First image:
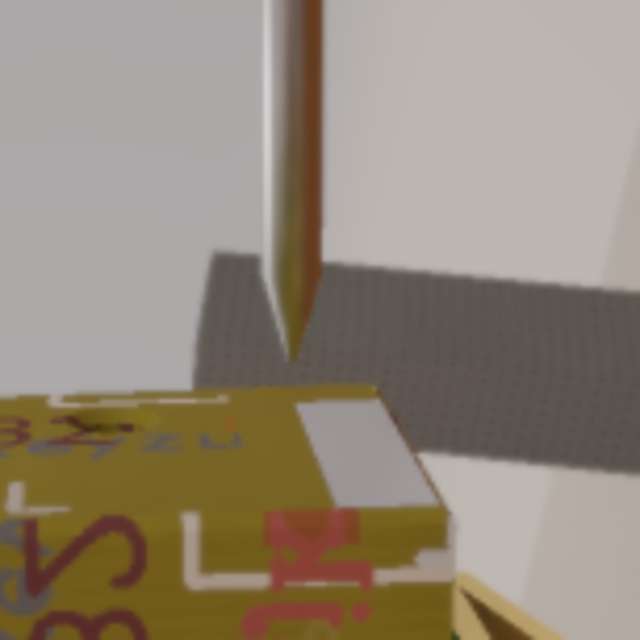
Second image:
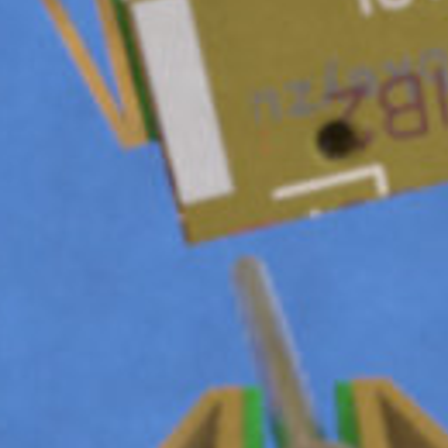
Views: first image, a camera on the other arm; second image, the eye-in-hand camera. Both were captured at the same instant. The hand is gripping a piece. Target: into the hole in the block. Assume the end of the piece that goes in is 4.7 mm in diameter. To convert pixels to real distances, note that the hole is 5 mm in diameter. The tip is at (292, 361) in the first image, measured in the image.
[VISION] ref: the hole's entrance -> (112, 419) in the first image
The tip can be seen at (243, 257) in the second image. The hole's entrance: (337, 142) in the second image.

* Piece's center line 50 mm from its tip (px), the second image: (291, 412)

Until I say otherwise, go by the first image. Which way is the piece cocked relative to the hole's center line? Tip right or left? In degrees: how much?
0°
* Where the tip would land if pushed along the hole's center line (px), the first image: (292, 374)
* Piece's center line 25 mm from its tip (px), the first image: (292, 33)
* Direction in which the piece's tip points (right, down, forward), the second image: [-0.09, -0.36, 0.93]
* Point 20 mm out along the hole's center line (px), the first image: (104, 144)
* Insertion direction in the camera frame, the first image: [0.04, 0.93, 0.37]
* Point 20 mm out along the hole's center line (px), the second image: (362, 177)

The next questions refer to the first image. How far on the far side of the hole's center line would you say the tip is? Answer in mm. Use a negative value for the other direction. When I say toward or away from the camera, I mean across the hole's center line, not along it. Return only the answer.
11.9
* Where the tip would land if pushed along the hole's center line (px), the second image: (242, 255)
